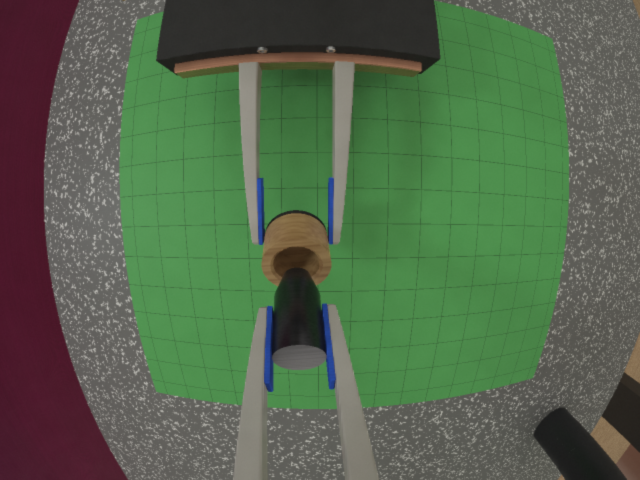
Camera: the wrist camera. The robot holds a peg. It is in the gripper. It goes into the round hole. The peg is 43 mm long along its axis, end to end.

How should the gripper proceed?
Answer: It's lined up and straight, so push it straight in.
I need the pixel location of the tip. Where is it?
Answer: [296, 277]
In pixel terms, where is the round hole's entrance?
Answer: [296, 266]
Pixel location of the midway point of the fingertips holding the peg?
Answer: [297, 311]
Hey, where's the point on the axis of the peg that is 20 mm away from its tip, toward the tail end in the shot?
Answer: [297, 310]
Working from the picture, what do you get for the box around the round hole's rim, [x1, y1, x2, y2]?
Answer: [273, 248, 319, 282]
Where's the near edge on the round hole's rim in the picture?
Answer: [296, 248]
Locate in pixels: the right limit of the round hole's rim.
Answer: [320, 266]
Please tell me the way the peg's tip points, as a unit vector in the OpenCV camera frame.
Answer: [-0.08, -0.62, 0.78]
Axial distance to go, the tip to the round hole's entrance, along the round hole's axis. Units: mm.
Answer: 7.5 mm
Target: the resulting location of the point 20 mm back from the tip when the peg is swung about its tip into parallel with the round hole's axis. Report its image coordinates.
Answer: [297, 310]
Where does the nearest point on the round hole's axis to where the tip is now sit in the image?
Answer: [296, 277]
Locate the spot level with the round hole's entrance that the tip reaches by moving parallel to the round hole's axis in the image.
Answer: [296, 266]
